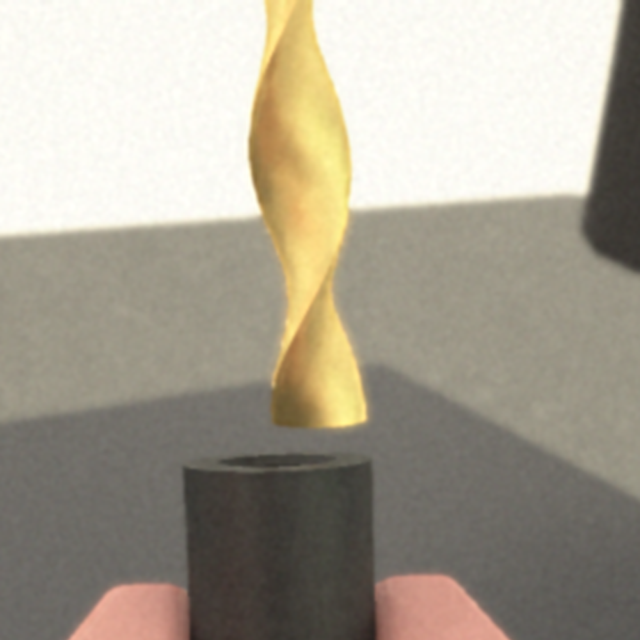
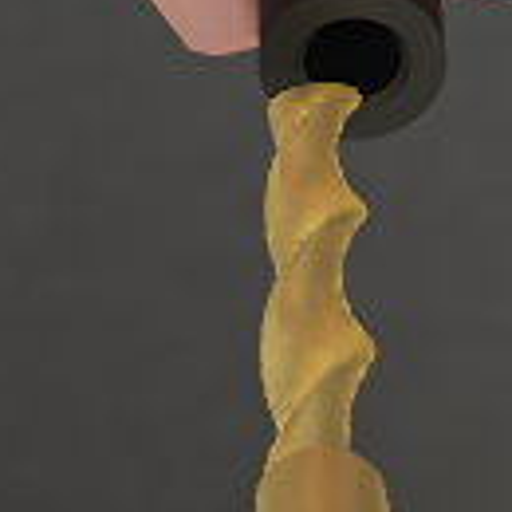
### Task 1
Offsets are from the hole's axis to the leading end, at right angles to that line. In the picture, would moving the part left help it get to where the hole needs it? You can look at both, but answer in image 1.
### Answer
Yes
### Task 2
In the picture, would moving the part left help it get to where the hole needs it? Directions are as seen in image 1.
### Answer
Yes
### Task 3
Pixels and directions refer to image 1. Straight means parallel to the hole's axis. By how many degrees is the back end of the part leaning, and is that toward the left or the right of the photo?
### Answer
3°, toward the left.
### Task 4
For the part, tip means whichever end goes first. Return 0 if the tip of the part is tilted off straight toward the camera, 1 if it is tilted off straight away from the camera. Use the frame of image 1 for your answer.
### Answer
1
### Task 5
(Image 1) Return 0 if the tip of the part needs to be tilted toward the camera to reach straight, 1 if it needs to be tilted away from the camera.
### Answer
0
